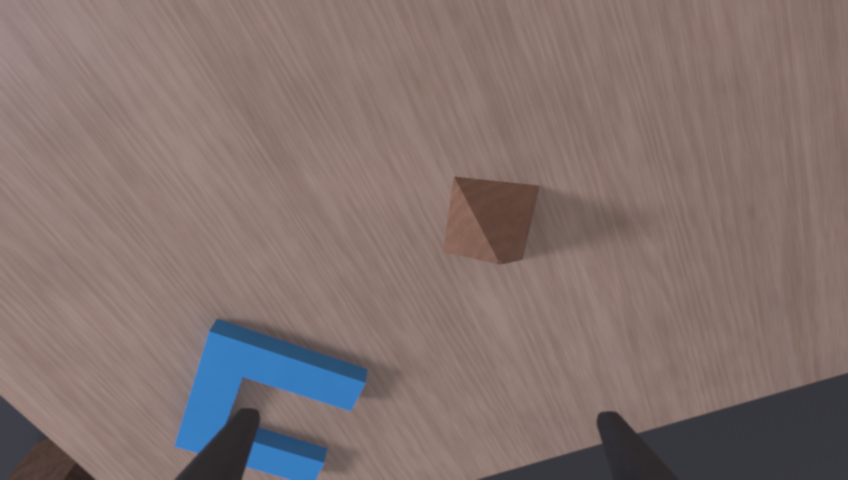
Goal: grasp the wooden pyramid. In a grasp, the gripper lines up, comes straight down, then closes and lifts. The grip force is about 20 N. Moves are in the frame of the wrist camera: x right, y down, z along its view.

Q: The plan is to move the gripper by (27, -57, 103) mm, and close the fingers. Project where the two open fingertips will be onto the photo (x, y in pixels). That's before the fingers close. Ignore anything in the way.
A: (378, 233) and (581, 234)

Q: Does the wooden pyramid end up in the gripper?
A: No
